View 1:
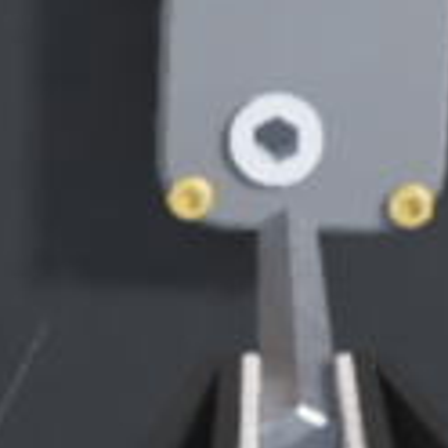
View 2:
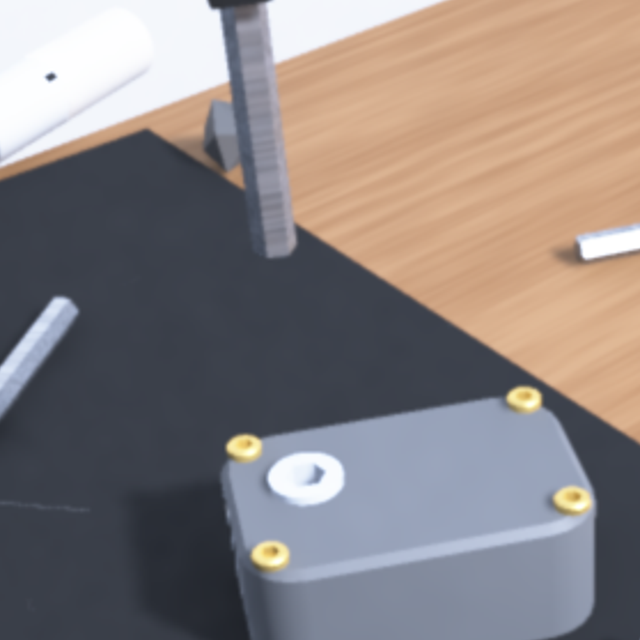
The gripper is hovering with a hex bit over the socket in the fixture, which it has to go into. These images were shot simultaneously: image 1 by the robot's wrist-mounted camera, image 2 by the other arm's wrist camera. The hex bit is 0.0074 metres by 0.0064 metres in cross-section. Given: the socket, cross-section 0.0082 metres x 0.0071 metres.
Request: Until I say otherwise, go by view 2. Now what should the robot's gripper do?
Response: Roll the hex bit 2.4° clockwise, as seen from its tail end. Move the hex bit 1 mm further from the camera. Then push it straight in.
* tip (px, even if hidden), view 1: (287, 236)
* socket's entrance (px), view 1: (276, 140)
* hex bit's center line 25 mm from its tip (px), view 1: (291, 313)
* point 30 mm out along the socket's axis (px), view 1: (278, 194)
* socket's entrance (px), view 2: (305, 474)
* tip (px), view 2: (275, 249)
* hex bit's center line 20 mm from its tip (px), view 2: (260, 137)
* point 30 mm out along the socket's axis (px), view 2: (287, 336)
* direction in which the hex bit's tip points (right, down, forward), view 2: [0.05, 0.75, 0.66]
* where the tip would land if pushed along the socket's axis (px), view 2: (305, 477)
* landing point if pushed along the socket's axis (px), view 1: (281, 142)
